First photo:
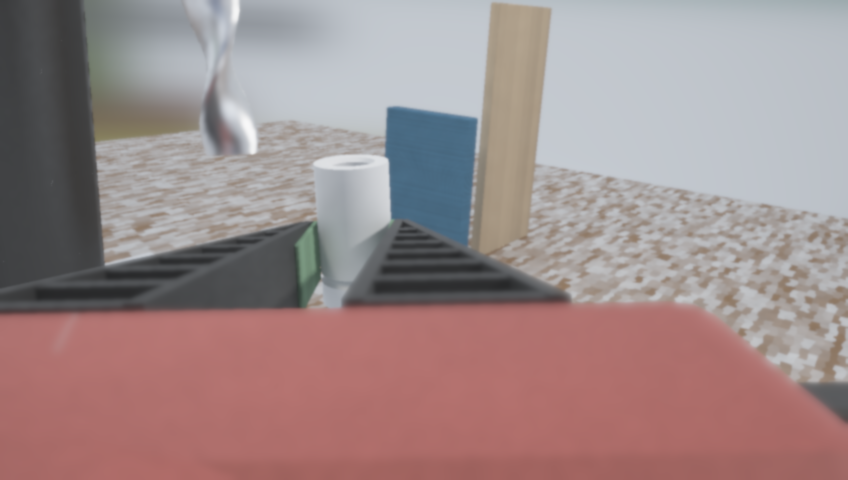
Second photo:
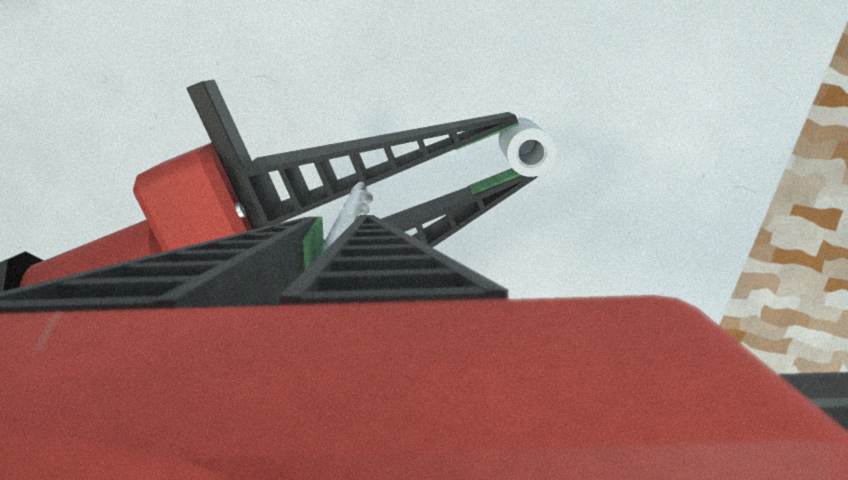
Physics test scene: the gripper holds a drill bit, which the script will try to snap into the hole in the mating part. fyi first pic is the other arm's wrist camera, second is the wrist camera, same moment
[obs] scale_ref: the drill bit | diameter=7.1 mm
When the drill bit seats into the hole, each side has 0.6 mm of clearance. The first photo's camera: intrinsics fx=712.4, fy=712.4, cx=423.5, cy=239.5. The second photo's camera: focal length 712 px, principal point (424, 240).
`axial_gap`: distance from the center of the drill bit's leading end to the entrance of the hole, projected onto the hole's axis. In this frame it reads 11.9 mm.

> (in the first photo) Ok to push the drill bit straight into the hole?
Not yet. Swing the drill bit's rear end 2.5 degrees towards the camera, pivoting on its leading end. Shift the drill bit 18.7 mm right and 50.6 mm away from the camera. Then guide it straight in.
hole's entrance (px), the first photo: (350, 161)
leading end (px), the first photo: (231, 153)
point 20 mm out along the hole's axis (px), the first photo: (345, 62)
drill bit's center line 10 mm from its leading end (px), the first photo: (221, 74)
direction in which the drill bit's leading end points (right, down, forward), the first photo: [0.07, 0.96, 0.26]
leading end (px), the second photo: (362, 193)
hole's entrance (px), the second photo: (531, 152)
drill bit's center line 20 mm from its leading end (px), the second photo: (358, 204)
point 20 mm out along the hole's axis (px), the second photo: (541, 163)
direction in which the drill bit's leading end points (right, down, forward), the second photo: [-0.01, -0.23, 0.97]
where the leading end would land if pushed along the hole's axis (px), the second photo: (366, 185)
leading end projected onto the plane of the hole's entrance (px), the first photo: (241, 240)
